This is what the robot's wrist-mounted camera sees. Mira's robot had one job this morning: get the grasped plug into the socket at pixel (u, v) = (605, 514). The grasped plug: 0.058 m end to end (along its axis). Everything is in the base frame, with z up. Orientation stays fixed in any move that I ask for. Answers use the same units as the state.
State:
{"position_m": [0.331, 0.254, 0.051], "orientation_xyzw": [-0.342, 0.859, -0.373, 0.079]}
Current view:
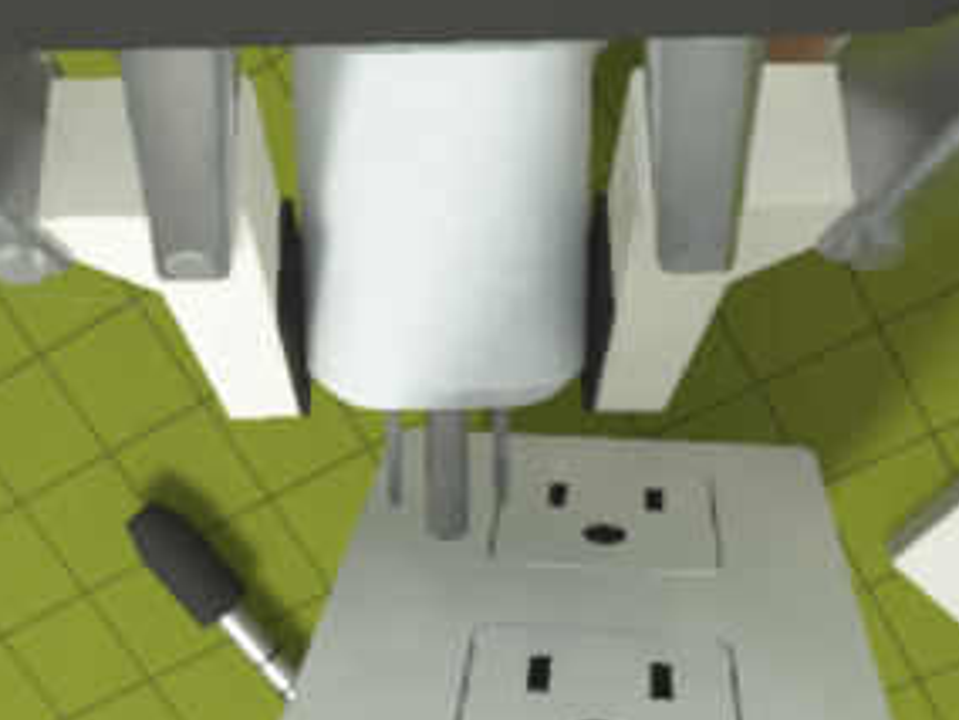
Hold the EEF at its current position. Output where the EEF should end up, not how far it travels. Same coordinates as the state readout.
[0.331, 0.254, 0.051]
